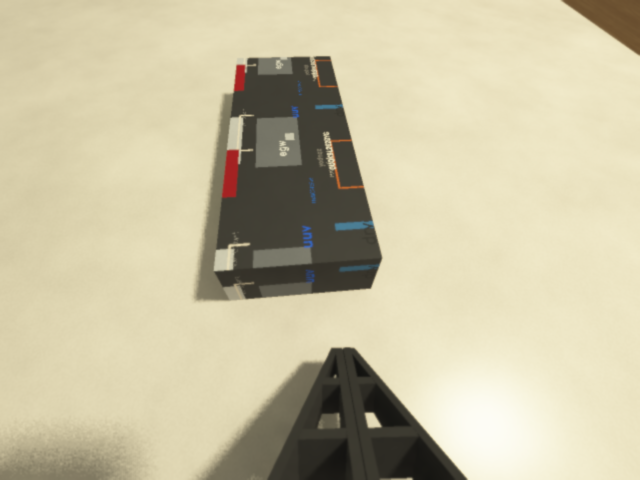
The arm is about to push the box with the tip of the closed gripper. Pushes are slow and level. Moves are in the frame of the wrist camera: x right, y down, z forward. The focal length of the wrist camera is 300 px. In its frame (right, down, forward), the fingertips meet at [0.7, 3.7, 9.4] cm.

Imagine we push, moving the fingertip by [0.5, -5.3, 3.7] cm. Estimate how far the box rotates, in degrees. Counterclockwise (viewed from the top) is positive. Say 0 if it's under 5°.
9

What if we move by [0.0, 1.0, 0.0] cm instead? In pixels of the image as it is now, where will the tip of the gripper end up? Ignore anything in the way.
[342, 390]
